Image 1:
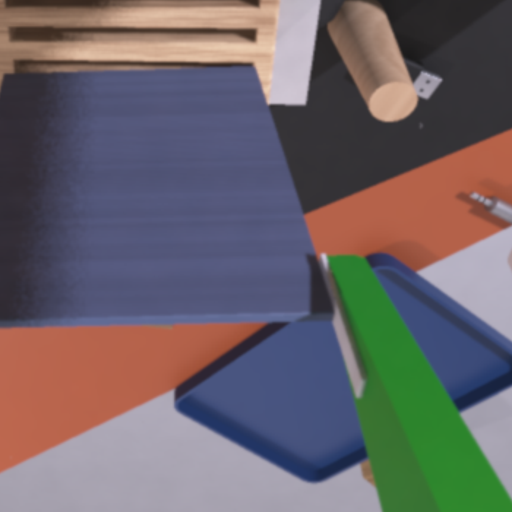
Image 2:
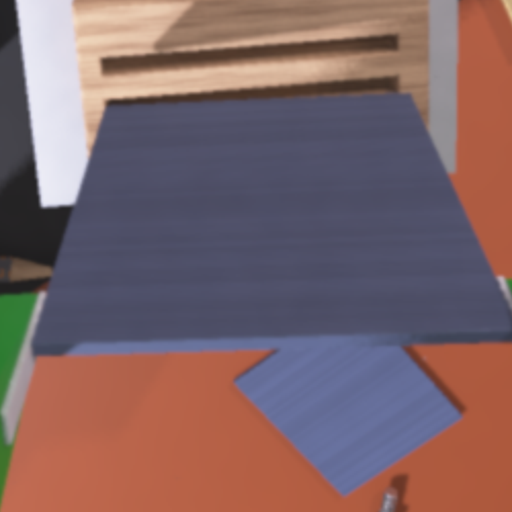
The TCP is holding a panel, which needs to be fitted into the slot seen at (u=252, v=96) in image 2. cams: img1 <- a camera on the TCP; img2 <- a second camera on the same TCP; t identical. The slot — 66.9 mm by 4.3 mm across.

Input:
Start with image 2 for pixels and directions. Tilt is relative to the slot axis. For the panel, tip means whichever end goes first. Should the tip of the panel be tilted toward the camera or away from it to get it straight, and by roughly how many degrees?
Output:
Toward the camera, 2.2°
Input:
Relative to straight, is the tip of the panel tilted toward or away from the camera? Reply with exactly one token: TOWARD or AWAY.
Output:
AWAY
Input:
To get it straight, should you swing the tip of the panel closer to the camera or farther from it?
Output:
closer
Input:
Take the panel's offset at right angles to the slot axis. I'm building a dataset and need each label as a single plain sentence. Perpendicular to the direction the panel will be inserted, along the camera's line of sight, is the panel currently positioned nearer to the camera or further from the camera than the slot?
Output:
It is positioned nearer to the camera.
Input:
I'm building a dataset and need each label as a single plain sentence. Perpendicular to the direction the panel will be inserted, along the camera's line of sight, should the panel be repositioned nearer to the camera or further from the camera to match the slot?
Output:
It should be repositioned further from the camera.
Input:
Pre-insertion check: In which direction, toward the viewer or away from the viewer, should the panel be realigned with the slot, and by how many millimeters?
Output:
Away from the viewer, 4.3 mm
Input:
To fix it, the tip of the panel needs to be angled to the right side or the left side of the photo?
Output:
It needs to be angled to the left side.
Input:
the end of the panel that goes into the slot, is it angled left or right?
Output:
right
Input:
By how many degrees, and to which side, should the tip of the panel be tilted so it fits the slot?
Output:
4.6° to the left
